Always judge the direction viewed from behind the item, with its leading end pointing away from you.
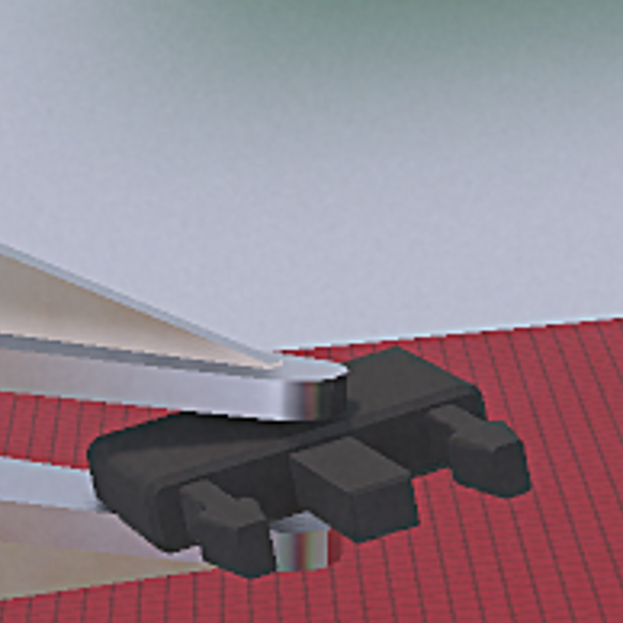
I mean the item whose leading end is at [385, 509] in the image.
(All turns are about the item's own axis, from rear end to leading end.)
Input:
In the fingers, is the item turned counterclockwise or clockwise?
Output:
clockwise
